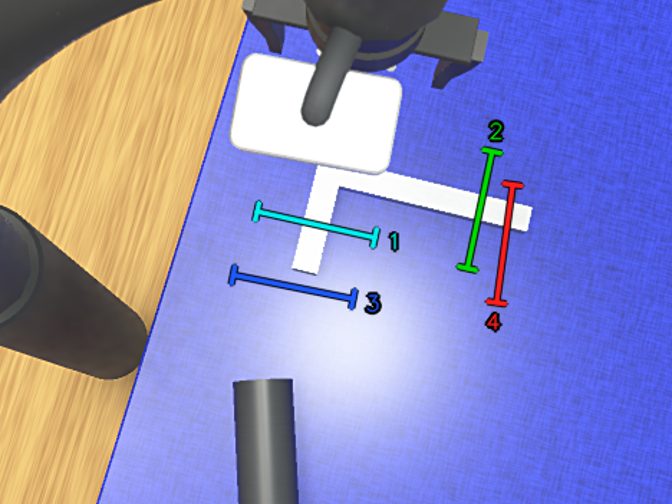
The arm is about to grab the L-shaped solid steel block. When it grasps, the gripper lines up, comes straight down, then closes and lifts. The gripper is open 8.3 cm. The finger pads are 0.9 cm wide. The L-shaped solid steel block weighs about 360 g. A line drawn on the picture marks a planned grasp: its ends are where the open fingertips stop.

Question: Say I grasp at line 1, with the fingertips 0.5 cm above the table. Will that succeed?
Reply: Yes.
